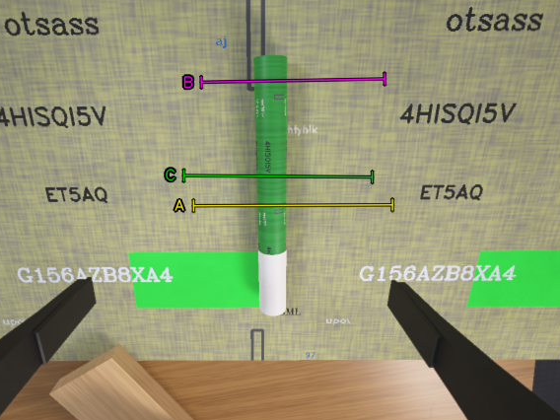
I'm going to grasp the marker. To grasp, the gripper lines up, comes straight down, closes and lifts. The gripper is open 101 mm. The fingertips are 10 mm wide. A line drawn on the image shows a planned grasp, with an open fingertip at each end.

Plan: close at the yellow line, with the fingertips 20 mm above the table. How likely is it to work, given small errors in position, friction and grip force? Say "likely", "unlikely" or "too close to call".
unlikely
